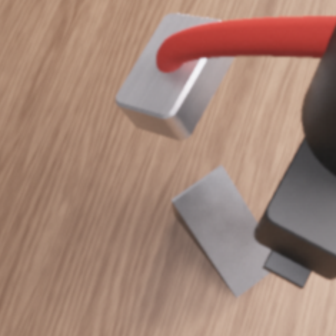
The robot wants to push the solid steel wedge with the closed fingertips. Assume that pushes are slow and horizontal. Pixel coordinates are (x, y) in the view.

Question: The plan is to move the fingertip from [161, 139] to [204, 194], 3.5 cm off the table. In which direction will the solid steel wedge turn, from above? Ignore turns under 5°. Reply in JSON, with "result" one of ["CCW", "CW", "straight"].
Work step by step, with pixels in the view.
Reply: In the view, it goes mostly down.
The center of mass is at [219, 223]. Projected to the push's height, it's at [220, 216].
The push's line passes through the center of mass.
Pushing down, through the center of mass, slides it with almost no turn.
Answer: {"result": "straight"}
